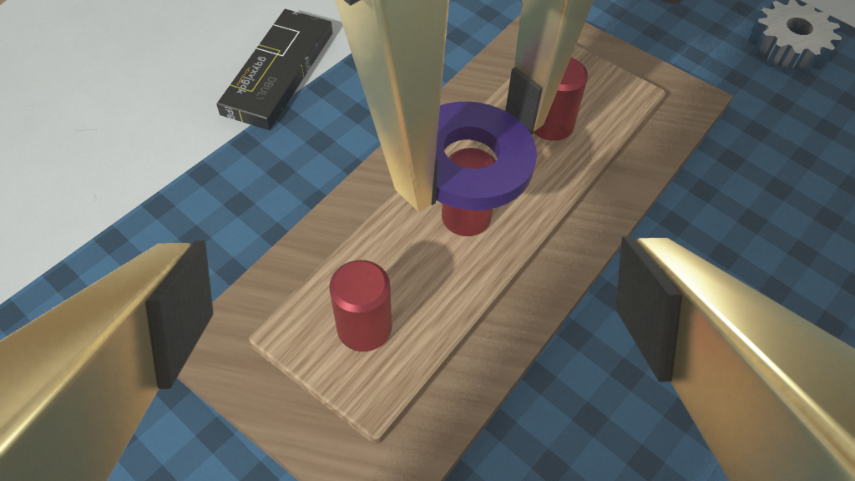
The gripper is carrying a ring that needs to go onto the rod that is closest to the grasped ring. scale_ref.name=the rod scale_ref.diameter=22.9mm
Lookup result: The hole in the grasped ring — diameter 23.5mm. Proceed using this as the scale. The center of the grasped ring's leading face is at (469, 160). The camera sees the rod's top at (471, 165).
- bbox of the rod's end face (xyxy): [449, 148, 494, 183]
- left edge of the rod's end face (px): (449, 163)
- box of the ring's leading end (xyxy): [406, 115, 532, 210]
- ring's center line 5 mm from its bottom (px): (471, 152)
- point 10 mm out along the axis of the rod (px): (473, 150)
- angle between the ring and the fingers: 4.2°
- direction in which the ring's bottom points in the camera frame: [-0.07, 0.58, 0.81]
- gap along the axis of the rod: 0.2 cm
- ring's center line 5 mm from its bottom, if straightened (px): (470, 152)
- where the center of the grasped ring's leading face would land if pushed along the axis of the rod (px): (469, 163)

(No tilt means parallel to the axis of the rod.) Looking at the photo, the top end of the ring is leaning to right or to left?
right

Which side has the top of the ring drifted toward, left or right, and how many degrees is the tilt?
Right, 2.8°

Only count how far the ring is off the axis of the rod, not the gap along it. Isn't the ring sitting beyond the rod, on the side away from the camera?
Yes

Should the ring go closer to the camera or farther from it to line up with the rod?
Closer

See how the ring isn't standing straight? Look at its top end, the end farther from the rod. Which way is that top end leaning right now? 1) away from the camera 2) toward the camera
1

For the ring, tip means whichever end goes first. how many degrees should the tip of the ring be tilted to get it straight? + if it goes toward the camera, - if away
-3.1°
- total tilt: 4.2°
